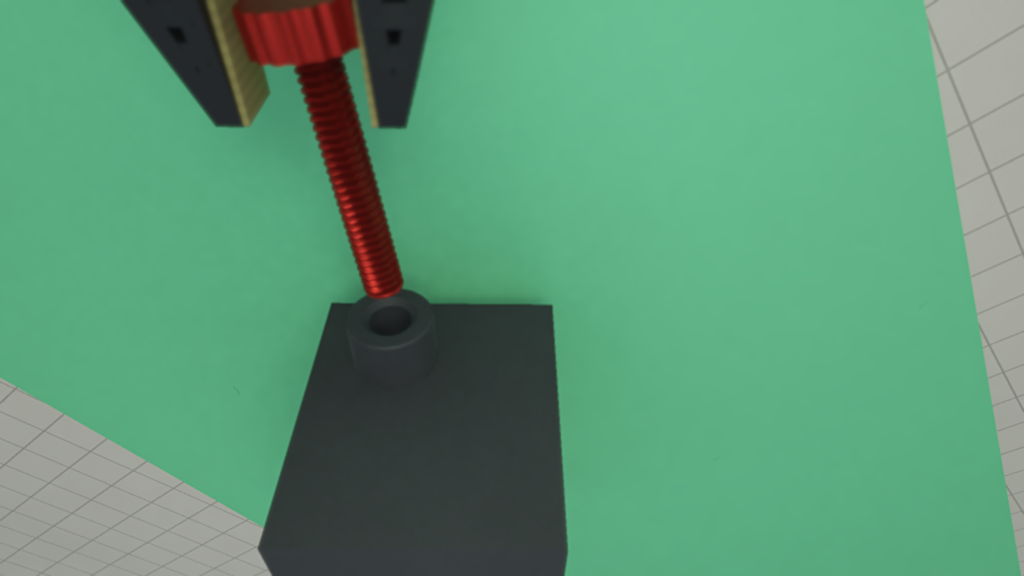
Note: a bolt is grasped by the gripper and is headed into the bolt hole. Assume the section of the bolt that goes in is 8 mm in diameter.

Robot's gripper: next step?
Swing the bolt's tail end 6° right and 5° to the near side, pivoting on its leading end. Move the bolt 1 mm to the near side. Then push it straight in.
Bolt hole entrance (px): (389,316)
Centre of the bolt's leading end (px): (384,287)
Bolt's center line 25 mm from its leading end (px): (351,174)
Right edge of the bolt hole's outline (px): (411,312)
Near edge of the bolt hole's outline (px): (392,331)
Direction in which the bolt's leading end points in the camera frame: [0.11, 0.78, 0.62]
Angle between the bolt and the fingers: 8°
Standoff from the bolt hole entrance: 7 mm
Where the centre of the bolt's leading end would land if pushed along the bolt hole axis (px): (389,313)
